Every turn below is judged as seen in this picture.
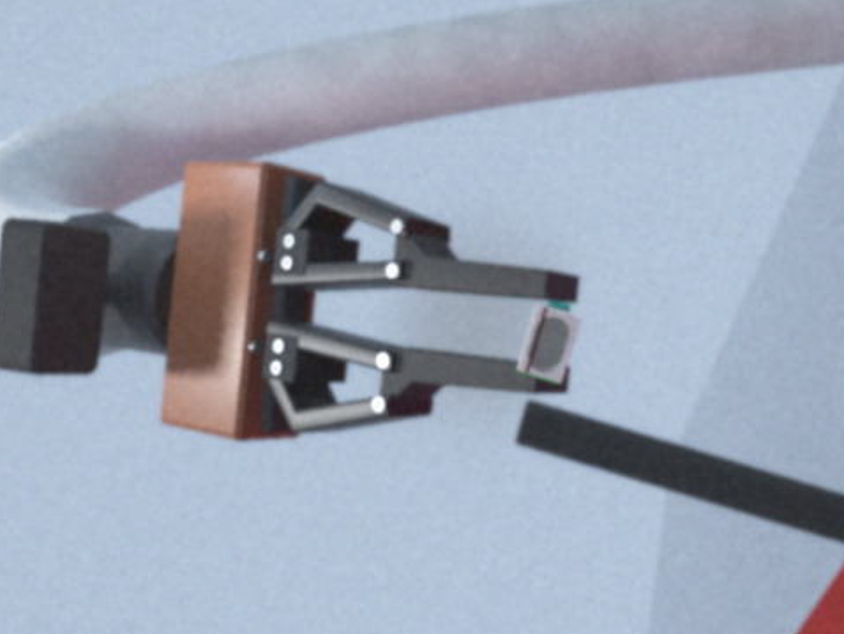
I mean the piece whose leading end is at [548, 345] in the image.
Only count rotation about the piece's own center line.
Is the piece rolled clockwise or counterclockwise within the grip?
clockwise

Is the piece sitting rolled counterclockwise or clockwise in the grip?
clockwise
